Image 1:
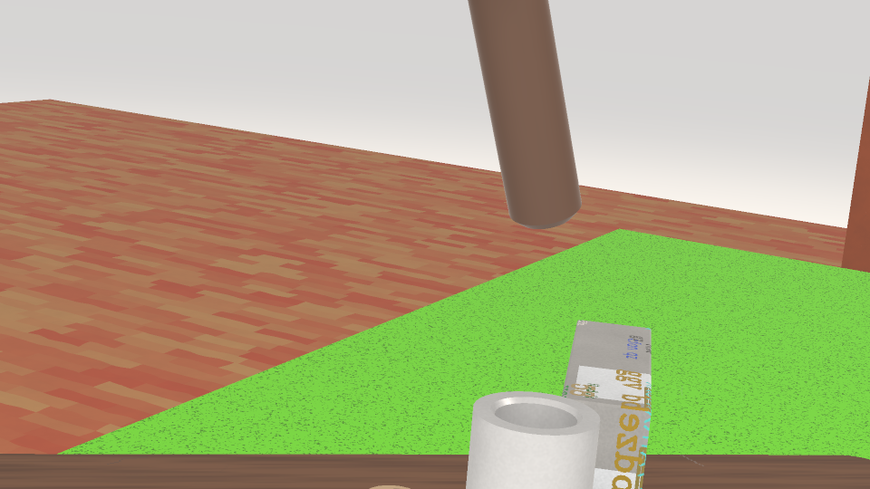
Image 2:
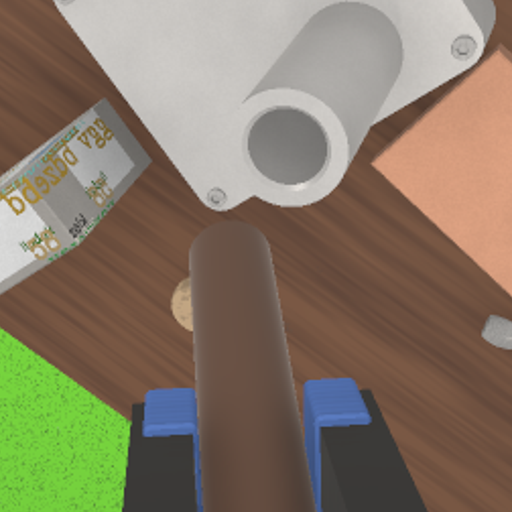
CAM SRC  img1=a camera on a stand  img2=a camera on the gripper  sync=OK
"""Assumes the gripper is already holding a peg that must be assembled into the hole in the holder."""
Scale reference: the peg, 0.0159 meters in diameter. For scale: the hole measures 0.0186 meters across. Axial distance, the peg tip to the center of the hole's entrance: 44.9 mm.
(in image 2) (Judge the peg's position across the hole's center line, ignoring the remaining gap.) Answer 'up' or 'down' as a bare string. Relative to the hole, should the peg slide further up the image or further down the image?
up
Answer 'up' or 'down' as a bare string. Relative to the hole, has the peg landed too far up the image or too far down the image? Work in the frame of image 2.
down
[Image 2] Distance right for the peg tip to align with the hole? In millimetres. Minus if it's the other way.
-1.4
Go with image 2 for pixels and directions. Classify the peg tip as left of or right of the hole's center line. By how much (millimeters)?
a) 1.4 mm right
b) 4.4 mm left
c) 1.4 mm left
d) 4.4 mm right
a
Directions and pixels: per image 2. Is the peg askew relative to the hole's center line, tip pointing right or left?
left
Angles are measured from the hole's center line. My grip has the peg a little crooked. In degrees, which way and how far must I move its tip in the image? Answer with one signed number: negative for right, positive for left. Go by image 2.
-21.5°
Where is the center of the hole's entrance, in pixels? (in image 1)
[536, 412]
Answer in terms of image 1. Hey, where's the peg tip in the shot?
[546, 216]
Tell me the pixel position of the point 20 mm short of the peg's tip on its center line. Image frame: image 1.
[531, 132]
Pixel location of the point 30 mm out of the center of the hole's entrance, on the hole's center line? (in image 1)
[549, 283]
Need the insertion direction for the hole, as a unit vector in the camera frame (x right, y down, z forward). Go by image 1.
[-0.08, 0.97, 0.21]
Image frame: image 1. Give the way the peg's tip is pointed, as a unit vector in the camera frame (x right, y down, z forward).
[0.20, 0.87, 0.45]
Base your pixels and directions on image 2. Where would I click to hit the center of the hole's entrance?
[285, 149]
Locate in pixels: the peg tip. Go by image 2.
[228, 251]
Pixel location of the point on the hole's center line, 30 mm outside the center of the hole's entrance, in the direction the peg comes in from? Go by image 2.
[245, 209]
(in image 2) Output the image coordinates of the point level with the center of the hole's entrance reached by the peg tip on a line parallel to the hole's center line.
[290, 156]
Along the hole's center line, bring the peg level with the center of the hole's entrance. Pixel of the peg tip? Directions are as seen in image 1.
[527, 411]
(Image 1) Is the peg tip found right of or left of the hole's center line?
left
